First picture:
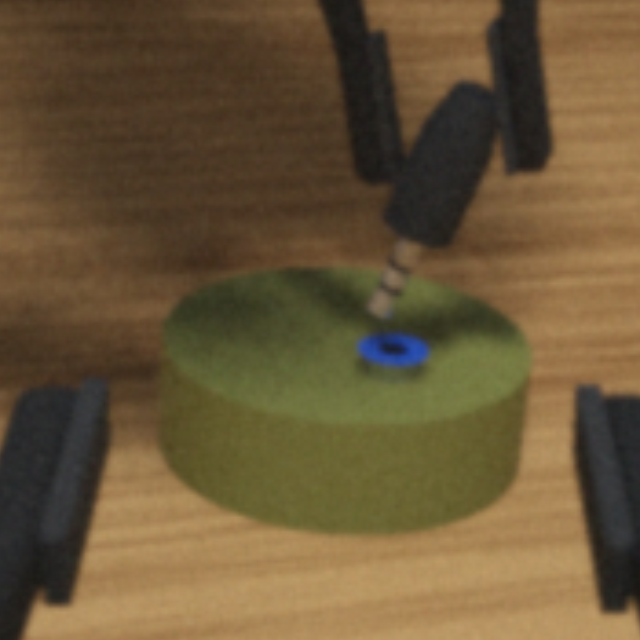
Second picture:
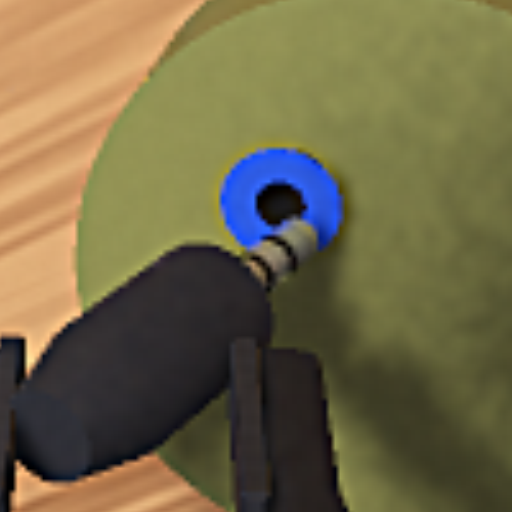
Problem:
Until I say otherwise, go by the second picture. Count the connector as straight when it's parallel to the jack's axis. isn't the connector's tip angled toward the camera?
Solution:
yes
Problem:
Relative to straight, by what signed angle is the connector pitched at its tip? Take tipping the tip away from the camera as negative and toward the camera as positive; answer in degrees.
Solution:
+6°
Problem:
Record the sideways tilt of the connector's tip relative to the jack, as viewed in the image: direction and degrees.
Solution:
Right, 17°
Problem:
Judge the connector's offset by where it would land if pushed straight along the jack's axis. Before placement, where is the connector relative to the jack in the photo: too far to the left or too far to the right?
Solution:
It's too far to the right.
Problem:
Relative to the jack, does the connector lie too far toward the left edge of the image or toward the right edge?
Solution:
It lies too far toward the right edge.
